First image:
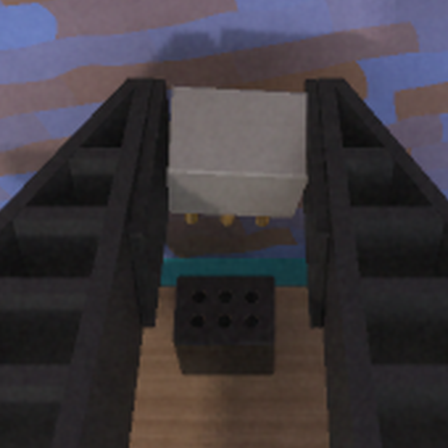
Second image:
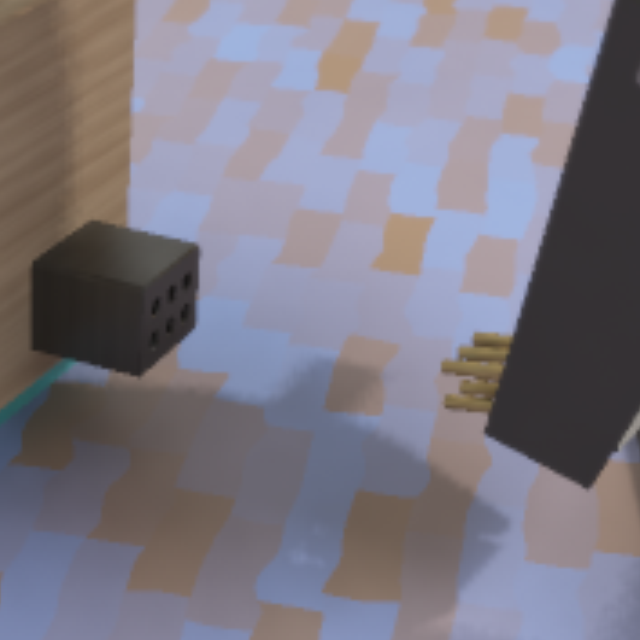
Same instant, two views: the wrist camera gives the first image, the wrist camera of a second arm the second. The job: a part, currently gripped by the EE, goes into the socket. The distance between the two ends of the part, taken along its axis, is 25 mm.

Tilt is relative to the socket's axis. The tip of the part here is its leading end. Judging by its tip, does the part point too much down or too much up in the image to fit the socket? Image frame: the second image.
down

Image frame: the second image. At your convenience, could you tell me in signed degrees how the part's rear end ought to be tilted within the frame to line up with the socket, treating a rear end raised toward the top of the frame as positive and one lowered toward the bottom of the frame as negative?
-7°

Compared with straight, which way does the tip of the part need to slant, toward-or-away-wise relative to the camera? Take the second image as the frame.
Toward the camera

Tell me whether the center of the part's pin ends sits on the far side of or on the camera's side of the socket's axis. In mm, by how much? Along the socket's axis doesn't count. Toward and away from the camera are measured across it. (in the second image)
3.0 mm to the camera's side

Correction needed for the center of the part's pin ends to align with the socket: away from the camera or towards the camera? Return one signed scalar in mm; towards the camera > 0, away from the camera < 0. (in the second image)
-3.0
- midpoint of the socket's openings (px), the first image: [225, 308]
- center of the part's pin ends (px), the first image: [227, 202]
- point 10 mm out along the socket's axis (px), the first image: [222, 286]
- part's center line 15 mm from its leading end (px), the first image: [234, 163]
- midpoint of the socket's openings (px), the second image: [171, 310]
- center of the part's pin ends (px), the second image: [461, 369]
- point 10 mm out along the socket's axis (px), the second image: [234, 325]
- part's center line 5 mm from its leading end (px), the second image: [495, 373]
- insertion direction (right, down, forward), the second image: [-0.90, -0.24, 0.36]
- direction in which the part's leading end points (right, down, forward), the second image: [-0.85, -0.11, 0.52]
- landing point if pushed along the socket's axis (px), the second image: [165, 299]
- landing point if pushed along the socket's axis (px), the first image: [235, 320]

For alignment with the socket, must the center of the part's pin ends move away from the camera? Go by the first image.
yes

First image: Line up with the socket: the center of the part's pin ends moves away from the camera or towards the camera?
away
